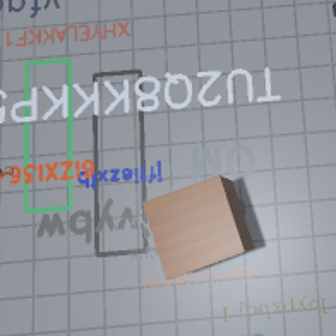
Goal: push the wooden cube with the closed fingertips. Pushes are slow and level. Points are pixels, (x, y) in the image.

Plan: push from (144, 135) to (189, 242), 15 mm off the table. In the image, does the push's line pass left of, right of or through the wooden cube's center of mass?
Left of it

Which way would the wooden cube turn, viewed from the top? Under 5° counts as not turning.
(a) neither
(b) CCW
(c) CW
b
